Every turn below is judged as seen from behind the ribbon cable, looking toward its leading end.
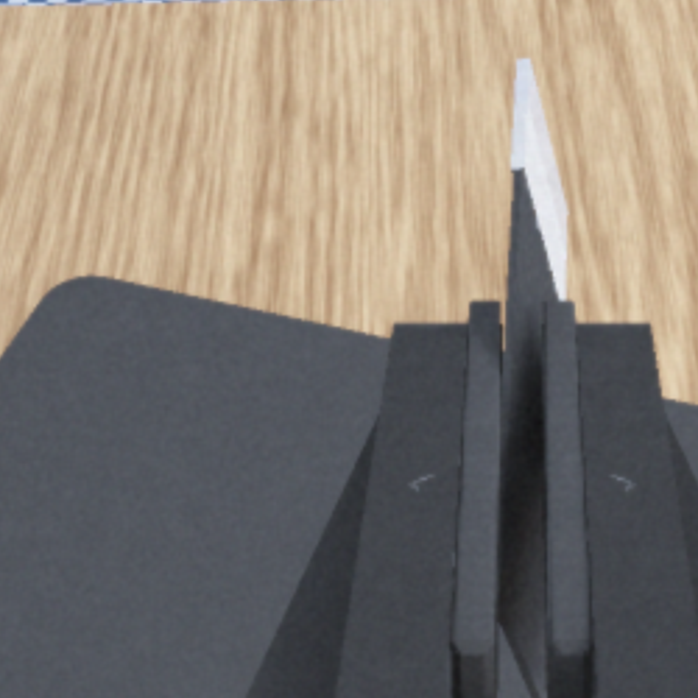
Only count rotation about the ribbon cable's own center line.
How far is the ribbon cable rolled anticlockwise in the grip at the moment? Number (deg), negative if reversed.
11
